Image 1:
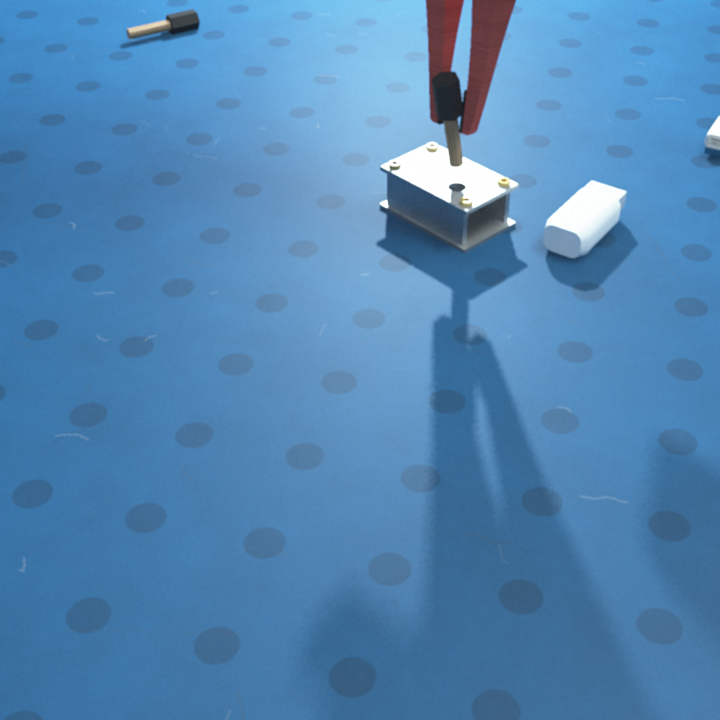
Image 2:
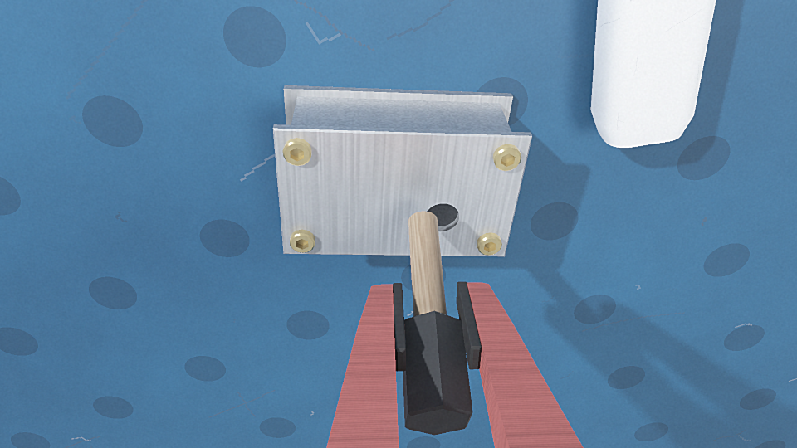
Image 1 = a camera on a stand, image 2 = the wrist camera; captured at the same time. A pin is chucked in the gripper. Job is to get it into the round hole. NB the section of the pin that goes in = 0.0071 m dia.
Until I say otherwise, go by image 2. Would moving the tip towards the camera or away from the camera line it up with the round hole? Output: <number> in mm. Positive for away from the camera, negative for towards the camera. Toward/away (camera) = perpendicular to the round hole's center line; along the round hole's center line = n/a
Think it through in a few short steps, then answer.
Image 2: tip at x=422, y=220, round hole at x=441, y=217
Image 1: tip at x=456, y=163, round hole at x=457, y=187
Let g be the gap along the axis, d the offset away from image 2's camera, and s the offset to the right in image 2
s ≈ -4.9 mm
In image 2 it looks -0.1 mm out along the axis: 0.61 g + 0.79 d + 0.02 s = -0.1
In image 1 it looks 11.8 mm out along the axis: 0.86 g - 0.44 d - 0.25 s = 11.8
Solving: g = 8.8 mm, d = -6.8 mm
So: 6.8

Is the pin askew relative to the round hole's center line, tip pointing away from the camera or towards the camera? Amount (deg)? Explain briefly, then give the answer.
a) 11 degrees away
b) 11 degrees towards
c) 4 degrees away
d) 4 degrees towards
If it were straight, the pin would be seen about 38° from end-on
It's seen about 49° from end-on
Its tail end leans 49 - 38 = 11° away from the camera, so its tip points towards the camera
So: b

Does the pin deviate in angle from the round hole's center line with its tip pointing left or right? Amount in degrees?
right, 3 degrees
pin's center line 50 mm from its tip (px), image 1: x=445, y=78
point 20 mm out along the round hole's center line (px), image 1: x=458, y=151
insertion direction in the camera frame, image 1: [0.01, 0.78, 0.63]
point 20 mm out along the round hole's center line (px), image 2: x=451, y=268
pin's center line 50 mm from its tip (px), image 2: x=438, y=422
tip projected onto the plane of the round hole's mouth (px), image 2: x=420, y=200
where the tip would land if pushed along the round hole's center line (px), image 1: x=455, y=178

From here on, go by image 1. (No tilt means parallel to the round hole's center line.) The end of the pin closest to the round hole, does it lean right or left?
It leans right.

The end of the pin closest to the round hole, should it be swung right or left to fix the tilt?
It should be swung left.
